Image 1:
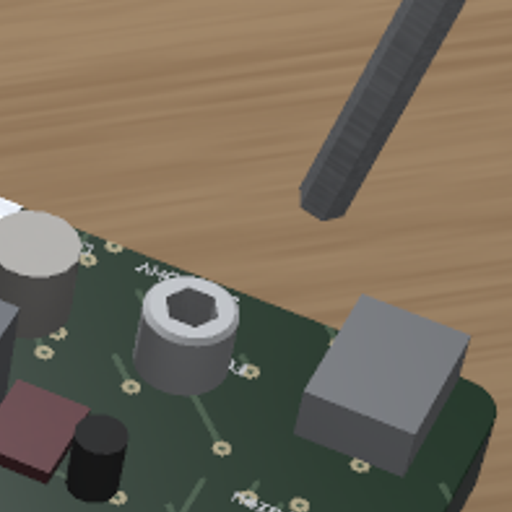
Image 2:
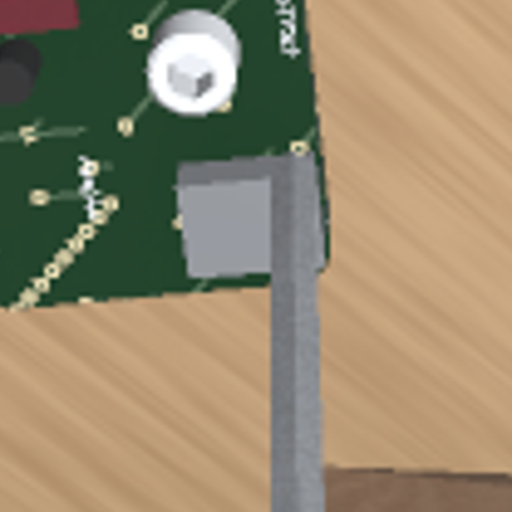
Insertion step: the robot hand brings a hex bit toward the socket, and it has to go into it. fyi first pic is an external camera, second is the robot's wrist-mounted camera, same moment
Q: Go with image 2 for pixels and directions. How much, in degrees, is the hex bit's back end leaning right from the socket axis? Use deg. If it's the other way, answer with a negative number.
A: 2.8
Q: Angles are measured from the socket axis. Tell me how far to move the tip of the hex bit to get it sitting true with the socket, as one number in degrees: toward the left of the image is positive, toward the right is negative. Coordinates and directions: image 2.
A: -2.8°
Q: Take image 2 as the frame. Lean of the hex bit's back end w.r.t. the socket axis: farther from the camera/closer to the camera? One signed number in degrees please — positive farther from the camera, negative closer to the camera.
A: 11.4
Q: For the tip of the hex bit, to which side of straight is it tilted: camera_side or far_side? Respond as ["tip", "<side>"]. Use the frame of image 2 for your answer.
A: ["tip", "camera_side"]
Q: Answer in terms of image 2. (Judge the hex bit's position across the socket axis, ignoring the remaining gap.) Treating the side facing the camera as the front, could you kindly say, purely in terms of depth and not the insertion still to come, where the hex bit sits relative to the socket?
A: Behind it
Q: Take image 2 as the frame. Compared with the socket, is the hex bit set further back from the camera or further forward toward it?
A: Further back
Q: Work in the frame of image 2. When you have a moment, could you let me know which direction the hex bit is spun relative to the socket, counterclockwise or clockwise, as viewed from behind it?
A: Clockwise
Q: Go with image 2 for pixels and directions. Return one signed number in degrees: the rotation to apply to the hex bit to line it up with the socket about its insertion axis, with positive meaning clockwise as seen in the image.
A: -6.0
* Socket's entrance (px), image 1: (191, 307)
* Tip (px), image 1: (320, 203)
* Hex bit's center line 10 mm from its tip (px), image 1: (373, 108)
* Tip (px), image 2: (292, 169)
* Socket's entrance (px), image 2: (190, 76)
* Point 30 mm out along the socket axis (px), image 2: (157, 258)
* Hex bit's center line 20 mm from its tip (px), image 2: (294, 351)
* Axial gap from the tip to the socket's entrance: 7 mm
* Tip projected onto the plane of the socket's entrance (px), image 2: (294, 133)
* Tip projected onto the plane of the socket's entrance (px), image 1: (304, 271)
